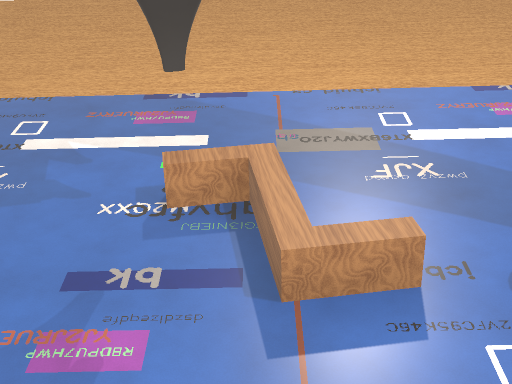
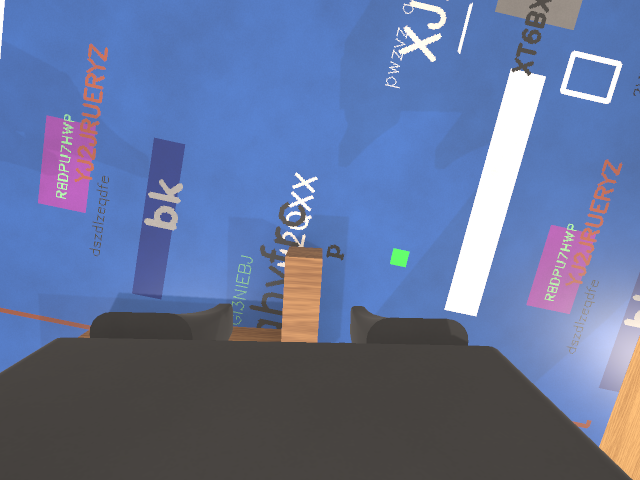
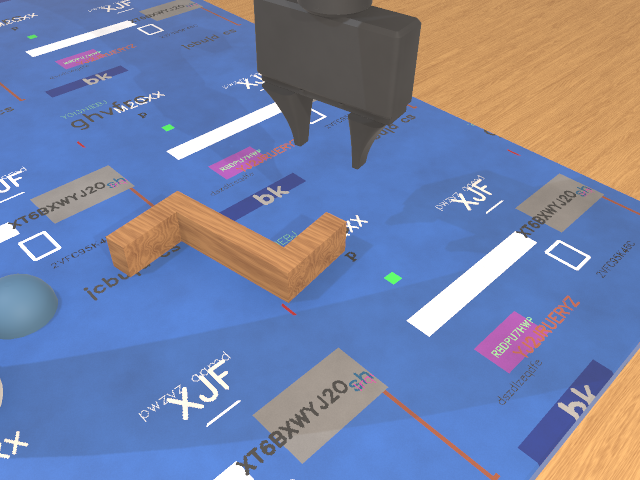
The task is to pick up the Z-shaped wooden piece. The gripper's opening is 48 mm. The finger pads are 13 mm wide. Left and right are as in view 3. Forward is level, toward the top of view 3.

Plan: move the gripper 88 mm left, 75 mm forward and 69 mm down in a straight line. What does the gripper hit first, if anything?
Nothing
